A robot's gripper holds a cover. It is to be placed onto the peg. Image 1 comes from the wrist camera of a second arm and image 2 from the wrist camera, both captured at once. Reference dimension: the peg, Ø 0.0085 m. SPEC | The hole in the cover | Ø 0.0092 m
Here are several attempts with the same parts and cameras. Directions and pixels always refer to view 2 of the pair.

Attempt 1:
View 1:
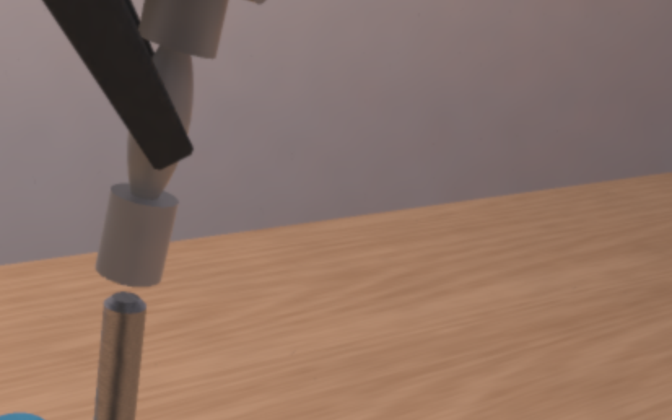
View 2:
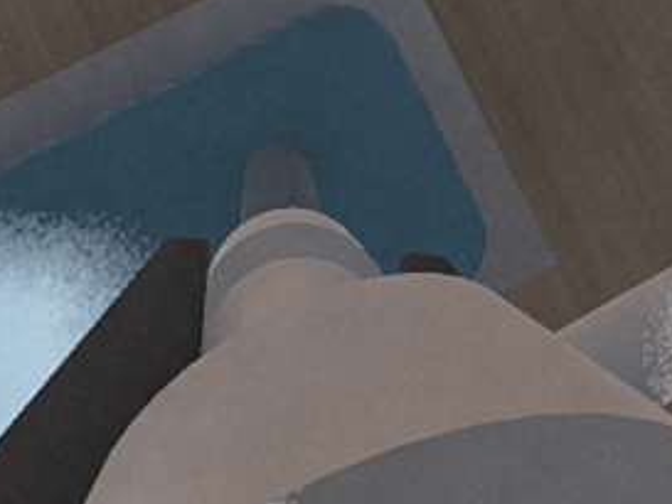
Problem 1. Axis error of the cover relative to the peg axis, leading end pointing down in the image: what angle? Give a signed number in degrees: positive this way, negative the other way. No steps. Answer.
6
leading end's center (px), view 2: (290, 295)
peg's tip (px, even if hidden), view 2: (288, 280)
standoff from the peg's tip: 5 mm

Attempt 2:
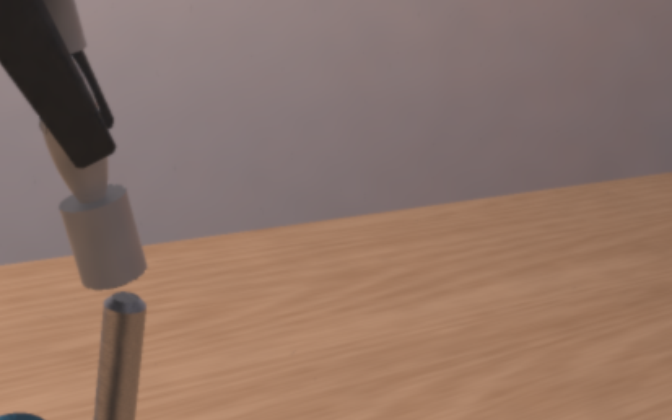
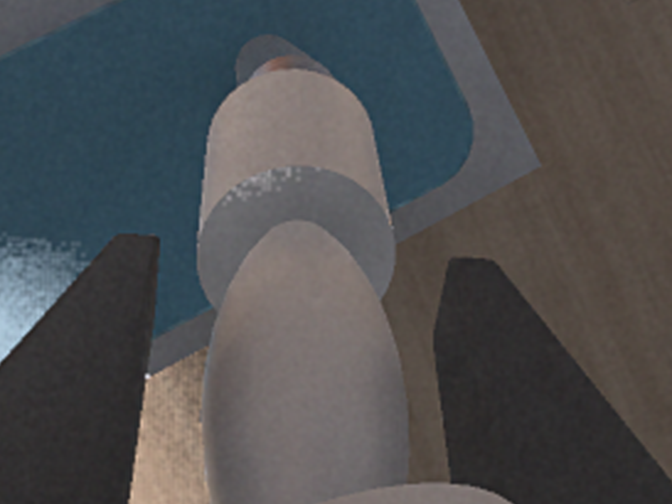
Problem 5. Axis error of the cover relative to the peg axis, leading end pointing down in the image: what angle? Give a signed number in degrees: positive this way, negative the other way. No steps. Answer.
-19
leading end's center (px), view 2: (290, 145)
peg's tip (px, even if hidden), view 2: (293, 108)
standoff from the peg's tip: 4 mm

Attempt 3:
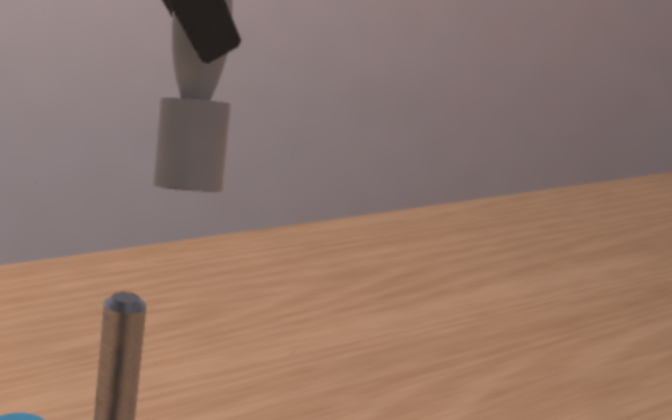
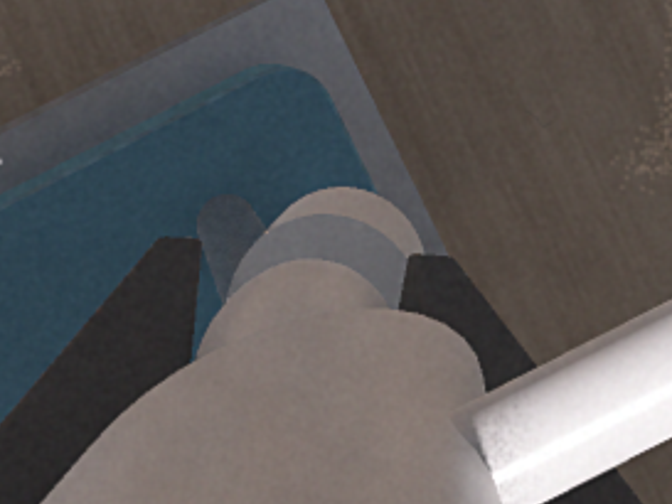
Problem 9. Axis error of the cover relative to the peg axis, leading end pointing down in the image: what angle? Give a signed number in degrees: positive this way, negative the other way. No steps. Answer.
1
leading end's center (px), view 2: (343, 272)
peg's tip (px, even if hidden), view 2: (278, 325)
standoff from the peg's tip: 23 mm

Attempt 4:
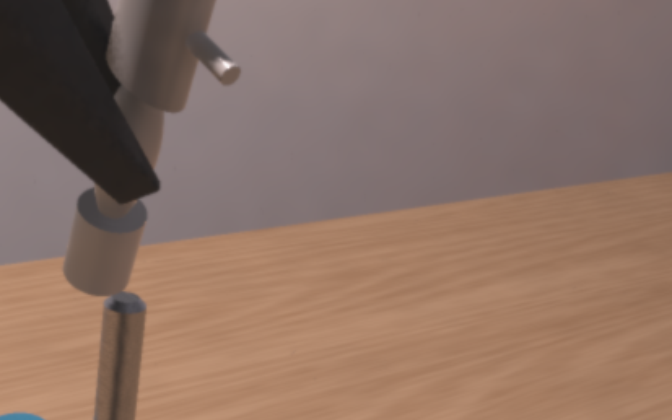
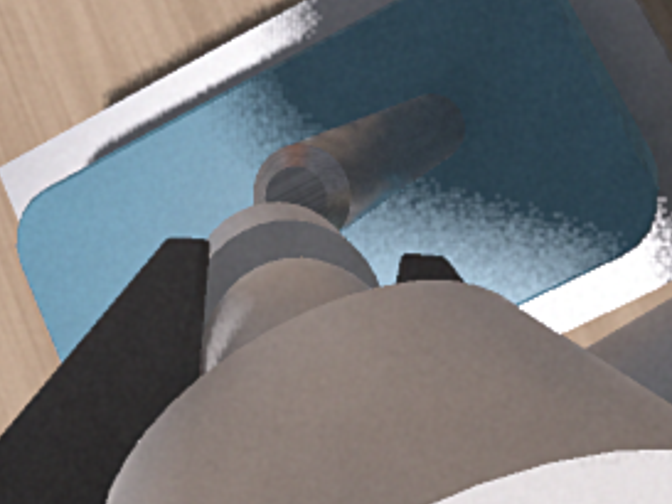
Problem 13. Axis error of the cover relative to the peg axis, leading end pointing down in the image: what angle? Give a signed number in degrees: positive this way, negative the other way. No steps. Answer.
5
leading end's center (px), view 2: (274, 289)
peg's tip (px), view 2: (295, 198)
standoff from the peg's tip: 5 mm
